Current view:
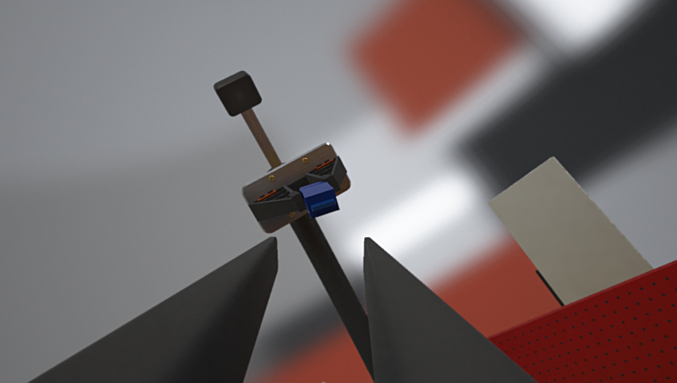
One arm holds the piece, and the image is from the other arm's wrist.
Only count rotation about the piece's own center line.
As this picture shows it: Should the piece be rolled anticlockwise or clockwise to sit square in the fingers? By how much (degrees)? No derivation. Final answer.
11° anticlockwise

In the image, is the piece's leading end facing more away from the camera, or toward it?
Toward
